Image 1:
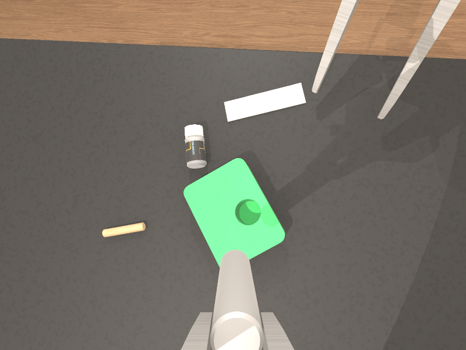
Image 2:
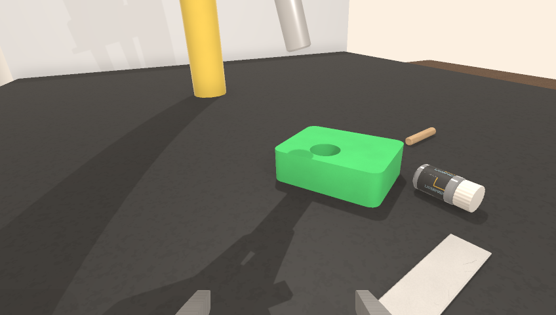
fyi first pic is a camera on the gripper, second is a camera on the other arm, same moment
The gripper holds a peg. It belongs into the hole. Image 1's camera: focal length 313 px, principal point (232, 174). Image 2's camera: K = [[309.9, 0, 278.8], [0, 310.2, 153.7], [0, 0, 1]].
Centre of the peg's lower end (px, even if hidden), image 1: (235, 263)
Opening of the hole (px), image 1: (247, 212)
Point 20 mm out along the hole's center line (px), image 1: (245, 211)
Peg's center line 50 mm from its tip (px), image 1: (235, 288)
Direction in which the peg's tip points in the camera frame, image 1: [0.00, 0.00, 1.00]
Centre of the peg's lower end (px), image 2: (299, 49)
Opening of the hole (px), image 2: (325, 149)
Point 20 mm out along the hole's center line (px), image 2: (325, 128)
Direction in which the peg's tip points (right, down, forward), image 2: [0.26, 0.90, 0.35]
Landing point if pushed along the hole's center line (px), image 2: (300, 135)
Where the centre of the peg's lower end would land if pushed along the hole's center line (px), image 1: (248, 253)
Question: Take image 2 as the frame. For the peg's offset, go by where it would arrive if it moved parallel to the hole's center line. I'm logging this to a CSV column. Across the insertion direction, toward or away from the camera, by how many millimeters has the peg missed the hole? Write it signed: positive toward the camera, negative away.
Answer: -33.8
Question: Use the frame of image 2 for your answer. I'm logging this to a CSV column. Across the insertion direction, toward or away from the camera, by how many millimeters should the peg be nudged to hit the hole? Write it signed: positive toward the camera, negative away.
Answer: 33.8
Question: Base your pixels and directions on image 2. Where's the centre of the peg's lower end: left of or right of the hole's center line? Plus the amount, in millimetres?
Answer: Left, 23.1 mm
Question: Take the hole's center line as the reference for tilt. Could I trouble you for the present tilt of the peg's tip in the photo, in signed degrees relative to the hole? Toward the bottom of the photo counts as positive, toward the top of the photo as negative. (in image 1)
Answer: -9°
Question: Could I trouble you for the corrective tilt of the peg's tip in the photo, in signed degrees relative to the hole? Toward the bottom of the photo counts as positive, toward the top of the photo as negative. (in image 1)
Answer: +9°
